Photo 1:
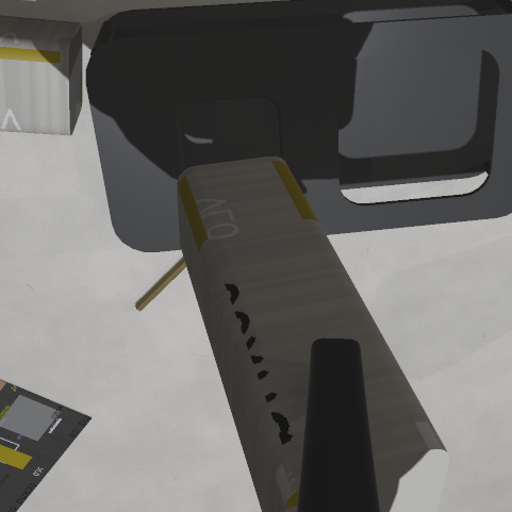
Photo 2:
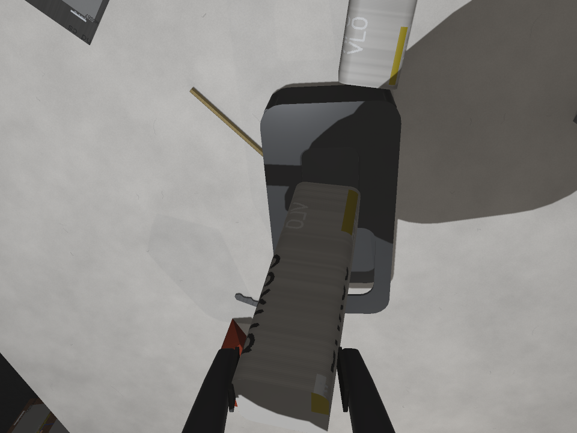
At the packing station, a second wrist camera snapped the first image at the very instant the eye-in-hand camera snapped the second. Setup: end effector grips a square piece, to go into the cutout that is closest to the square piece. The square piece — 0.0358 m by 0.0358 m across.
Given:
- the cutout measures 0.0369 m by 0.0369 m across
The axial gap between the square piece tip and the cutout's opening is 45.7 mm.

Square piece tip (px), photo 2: (327, 209)
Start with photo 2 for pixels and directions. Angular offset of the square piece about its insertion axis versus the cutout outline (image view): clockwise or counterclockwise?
clockwise
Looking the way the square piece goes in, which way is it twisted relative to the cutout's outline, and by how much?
Clockwise, 4°
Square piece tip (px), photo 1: (233, 207)
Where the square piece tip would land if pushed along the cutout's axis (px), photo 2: (328, 174)
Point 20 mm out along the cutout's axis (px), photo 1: (233, 169)
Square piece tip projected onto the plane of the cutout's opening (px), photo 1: (228, 149)
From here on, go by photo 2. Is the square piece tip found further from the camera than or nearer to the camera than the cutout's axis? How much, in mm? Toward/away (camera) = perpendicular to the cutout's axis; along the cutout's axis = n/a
Nearer, 1 mm
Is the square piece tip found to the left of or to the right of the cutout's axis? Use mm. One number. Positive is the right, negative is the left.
-1
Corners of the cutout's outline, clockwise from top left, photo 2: (300, 150), (358, 148), (358, 199), (303, 200)
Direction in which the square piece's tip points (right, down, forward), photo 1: [-0.34, -0.55, 0.76]
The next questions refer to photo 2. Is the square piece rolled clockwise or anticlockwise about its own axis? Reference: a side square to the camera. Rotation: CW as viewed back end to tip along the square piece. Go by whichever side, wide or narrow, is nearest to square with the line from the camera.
Anticlockwise
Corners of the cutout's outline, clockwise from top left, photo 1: (175, 104), (277, 96), (282, 185), (187, 193)
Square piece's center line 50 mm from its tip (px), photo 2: (311, 276)
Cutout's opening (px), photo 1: (231, 146)
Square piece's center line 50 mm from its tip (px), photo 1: (277, 311)
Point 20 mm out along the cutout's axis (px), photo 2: (329, 189)
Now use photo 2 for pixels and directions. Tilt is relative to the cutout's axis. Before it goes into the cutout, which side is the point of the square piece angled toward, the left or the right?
It's angled toward the right.
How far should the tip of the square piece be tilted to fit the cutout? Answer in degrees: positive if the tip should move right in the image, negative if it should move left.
-7°
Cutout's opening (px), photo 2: (330, 175)
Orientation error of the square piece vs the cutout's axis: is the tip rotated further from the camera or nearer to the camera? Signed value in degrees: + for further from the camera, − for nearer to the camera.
-11
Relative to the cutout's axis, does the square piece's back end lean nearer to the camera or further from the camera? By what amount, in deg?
Further, 11°
